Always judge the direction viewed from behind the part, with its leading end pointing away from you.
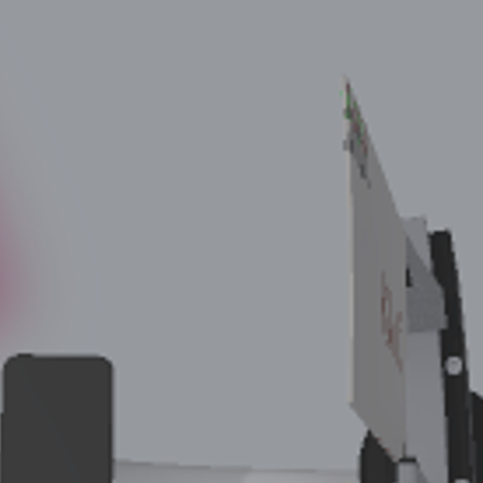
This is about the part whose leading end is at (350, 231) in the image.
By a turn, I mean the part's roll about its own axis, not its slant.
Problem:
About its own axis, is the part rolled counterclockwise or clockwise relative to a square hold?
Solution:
counterclockwise
